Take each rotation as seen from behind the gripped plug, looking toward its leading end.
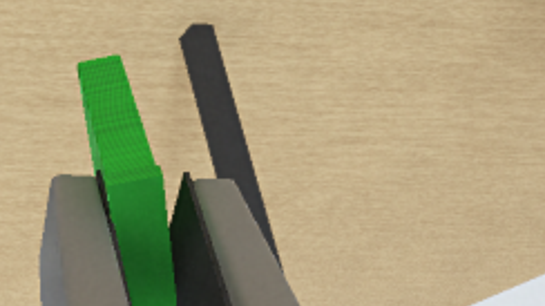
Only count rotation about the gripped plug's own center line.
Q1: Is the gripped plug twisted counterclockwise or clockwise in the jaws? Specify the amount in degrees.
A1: 15° counterclockwise
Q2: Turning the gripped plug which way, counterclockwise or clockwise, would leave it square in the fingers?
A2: Clockwise
